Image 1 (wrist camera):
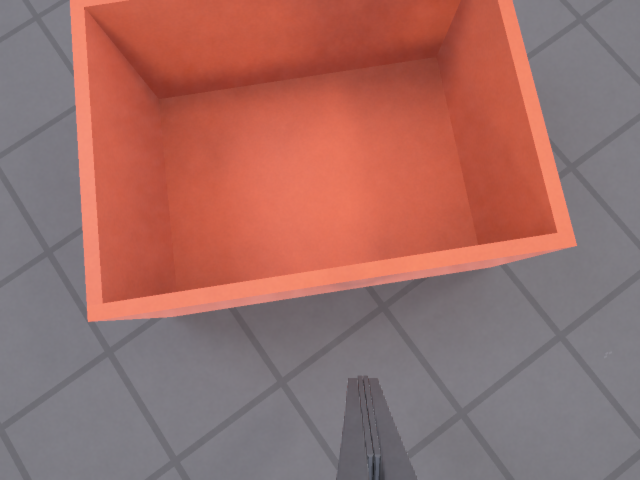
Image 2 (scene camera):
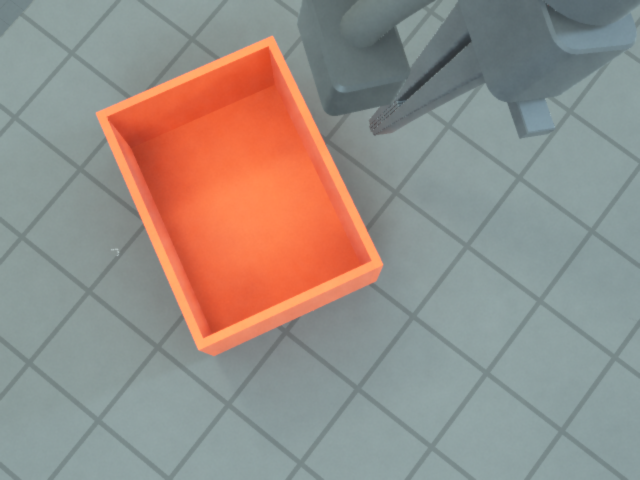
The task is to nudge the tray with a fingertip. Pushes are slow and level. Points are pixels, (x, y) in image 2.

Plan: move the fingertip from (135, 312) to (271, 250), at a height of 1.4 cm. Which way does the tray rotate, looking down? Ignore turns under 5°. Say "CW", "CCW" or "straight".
CCW
